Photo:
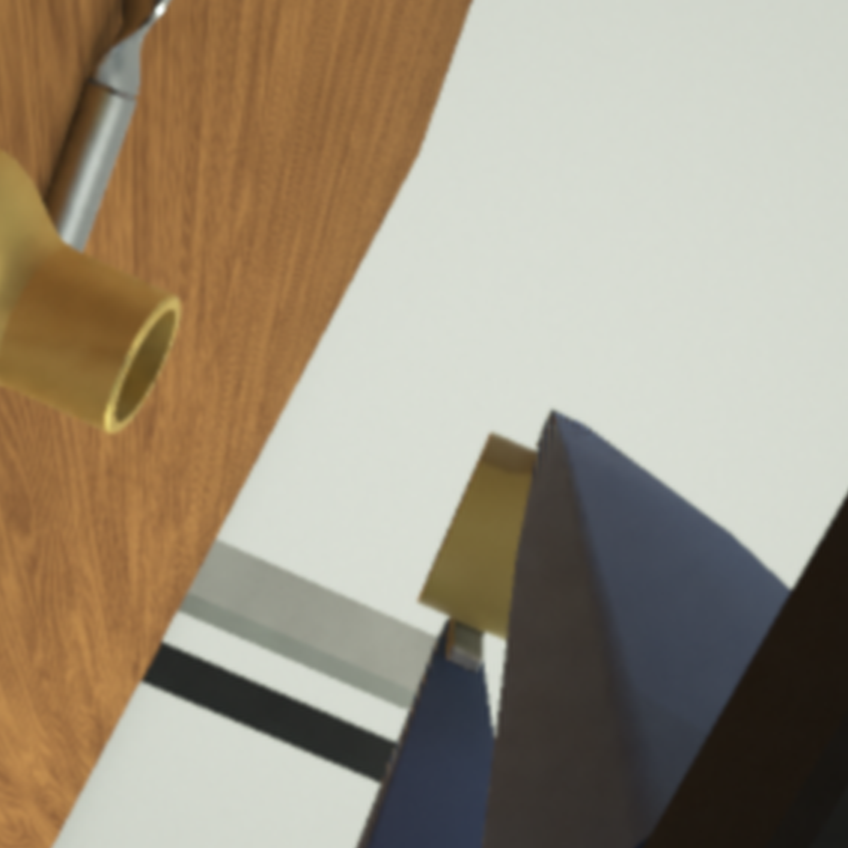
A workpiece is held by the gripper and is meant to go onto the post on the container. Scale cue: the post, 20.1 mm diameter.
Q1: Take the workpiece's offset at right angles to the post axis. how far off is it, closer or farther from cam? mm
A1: farther, 3.8 mm

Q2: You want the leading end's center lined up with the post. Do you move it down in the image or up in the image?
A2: up

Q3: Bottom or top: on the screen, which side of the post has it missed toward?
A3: bottom

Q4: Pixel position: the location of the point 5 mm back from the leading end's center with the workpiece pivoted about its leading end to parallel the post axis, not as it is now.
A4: [485, 530]

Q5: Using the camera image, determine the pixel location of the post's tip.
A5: [146, 365]

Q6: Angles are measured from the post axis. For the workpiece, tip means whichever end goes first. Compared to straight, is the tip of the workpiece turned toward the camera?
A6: No

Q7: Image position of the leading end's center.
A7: [453, 516]

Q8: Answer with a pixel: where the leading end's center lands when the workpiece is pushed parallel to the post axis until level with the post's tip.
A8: [148, 376]

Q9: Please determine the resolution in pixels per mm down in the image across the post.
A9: 7.6

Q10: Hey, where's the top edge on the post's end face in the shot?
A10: [178, 300]

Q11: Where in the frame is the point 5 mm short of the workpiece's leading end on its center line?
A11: [486, 530]

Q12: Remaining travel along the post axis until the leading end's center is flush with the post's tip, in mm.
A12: 45.5 mm

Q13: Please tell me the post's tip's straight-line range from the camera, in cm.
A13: 14.7 cm
